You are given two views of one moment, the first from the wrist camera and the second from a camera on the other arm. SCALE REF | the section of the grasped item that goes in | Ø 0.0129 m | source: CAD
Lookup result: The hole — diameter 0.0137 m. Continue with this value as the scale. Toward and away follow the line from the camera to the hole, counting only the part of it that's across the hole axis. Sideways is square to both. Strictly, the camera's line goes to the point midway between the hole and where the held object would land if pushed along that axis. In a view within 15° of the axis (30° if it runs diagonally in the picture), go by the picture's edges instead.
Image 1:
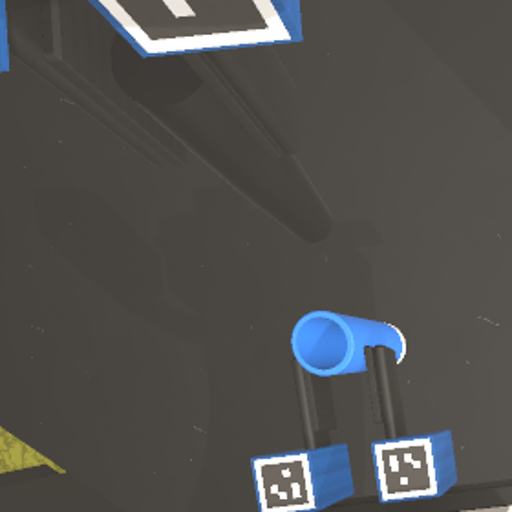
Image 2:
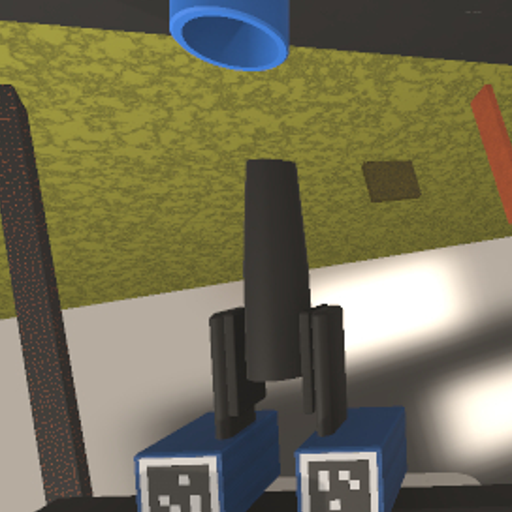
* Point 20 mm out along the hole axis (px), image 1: [281, 341]
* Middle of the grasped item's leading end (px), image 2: [271, 162]

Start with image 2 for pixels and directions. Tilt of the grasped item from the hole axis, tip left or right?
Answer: Left

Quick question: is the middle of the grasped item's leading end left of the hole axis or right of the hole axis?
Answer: Right

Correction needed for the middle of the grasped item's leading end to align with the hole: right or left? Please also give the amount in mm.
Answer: 6.3 mm left
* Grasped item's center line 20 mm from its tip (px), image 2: [276, 255]
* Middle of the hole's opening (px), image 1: [321, 343]
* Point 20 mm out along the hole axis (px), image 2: [232, 161]

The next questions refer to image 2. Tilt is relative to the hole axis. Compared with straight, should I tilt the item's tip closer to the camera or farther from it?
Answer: Farther from the camera.

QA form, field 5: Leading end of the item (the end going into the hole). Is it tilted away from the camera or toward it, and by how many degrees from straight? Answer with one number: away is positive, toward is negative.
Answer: -11°
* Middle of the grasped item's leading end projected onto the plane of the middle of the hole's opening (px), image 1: [329, 232]
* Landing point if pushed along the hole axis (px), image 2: [271, 120]
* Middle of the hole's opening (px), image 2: [232, 43]
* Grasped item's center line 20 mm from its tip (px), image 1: [265, 171]
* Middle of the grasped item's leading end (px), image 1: [311, 222]
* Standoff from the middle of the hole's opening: 9.6 mm

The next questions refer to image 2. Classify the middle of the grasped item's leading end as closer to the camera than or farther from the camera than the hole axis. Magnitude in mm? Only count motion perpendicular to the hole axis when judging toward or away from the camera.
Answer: 27.0 mm farther
